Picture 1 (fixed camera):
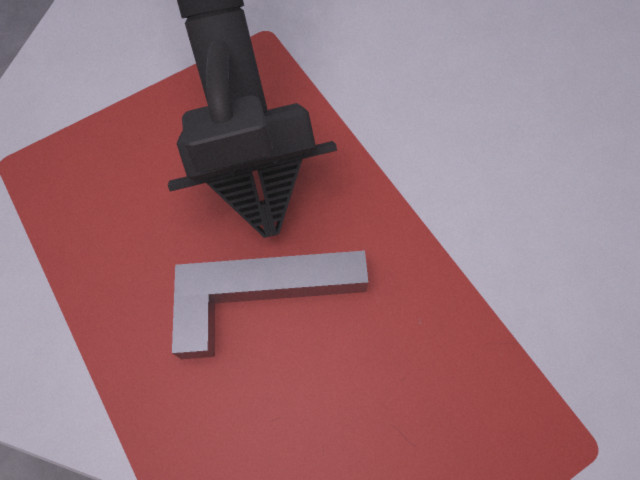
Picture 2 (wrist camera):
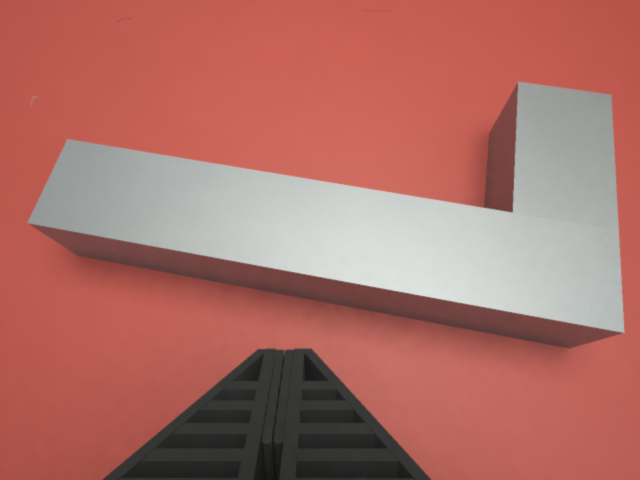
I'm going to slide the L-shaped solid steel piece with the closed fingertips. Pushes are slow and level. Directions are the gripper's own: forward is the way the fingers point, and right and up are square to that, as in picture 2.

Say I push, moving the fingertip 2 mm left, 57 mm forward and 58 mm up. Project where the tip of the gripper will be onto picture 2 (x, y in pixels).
[287, 101]

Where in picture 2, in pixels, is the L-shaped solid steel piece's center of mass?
[372, 227]

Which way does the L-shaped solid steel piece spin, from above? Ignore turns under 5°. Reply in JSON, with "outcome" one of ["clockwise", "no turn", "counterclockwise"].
{"outcome": "clockwise"}
